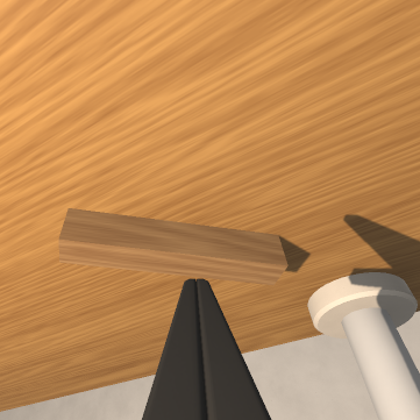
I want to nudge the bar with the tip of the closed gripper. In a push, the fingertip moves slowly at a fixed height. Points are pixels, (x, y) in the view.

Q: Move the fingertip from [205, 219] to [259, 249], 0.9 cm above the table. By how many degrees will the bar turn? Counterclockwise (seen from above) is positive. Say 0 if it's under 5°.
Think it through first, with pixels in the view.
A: In the view, it goes mostly right.
The center of mass is at [174, 247]. Projected to the push's height, it's at [174, 242].
The push's line passes above the center of mass.
Pushing right, above the center of mass, turns it clockwise.
Answer: -8
